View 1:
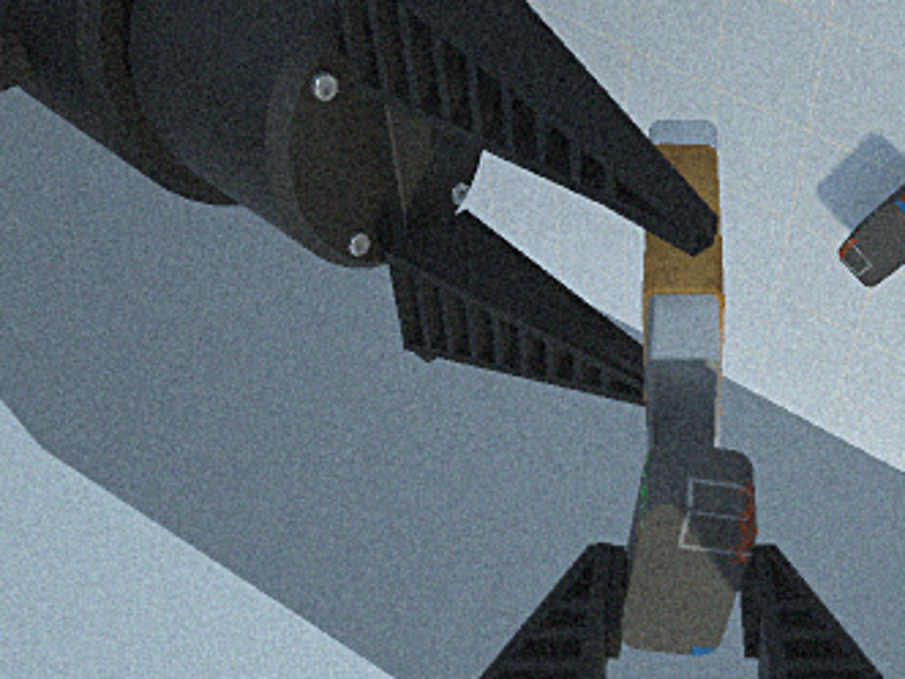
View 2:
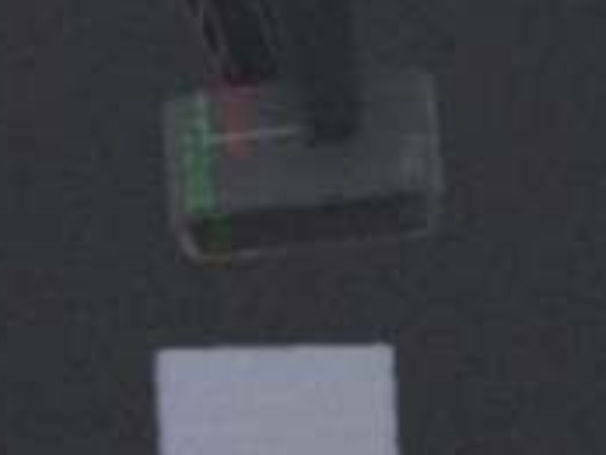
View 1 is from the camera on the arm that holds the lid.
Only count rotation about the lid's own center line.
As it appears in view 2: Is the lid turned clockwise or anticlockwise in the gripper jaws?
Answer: Anticlockwise
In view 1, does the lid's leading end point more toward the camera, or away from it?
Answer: Away
